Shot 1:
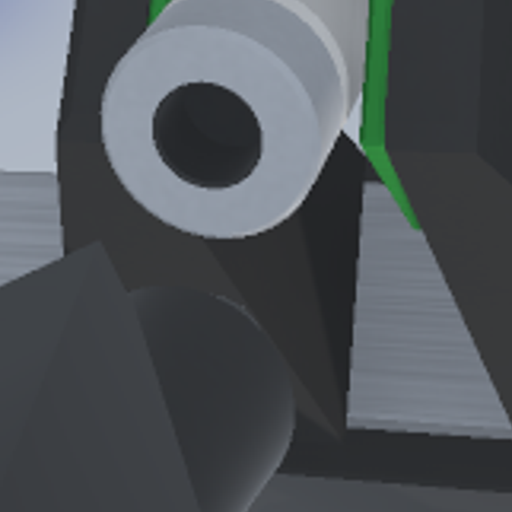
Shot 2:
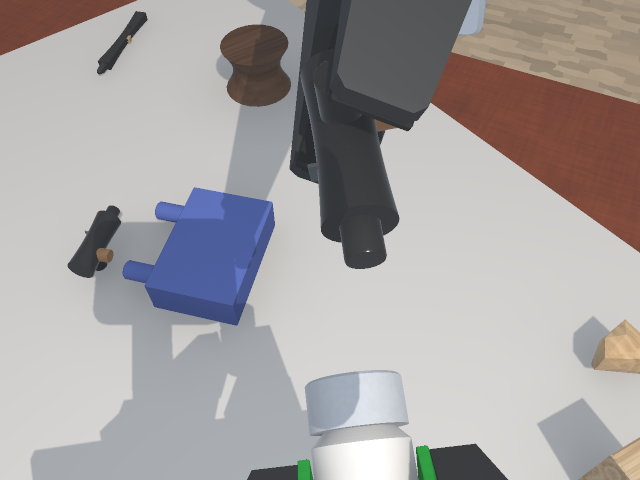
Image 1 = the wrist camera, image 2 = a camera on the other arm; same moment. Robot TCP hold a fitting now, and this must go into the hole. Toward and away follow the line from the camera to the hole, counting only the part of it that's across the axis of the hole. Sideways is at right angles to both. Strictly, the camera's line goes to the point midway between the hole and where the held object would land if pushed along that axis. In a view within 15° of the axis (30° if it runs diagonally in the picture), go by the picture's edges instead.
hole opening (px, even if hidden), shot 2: (352, 379)
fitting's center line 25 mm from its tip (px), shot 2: (342, 118)
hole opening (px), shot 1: (207, 135)

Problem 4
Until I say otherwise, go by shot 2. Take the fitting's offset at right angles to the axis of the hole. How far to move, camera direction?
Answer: 5.0 mm away from the camera.

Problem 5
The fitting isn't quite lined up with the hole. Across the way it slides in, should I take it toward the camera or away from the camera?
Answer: away
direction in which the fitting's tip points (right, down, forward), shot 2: [0.11, 0.89, -0.44]
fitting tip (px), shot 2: (365, 260)
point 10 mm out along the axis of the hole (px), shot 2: (343, 310)
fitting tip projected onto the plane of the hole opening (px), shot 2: (382, 369)
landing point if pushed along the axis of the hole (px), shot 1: (282, 218)

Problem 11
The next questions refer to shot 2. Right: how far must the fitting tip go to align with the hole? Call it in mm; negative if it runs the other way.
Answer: -4.2

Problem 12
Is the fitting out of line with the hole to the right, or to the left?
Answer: right
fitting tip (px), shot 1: (213, 346)

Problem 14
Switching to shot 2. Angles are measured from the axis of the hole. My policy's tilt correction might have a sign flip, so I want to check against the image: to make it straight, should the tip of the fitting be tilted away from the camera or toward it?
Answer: The tip should be tilted away from the camera.

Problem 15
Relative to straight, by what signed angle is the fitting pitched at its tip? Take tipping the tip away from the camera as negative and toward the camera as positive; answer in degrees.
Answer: +4°
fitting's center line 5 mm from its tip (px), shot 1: (185, 389)
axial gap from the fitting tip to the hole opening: 15.3 mm

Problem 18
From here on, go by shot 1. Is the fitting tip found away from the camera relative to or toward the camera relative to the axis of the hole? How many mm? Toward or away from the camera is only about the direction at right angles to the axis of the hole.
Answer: away, 2.0 mm

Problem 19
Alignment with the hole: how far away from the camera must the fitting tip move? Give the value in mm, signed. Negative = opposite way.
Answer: -2.0
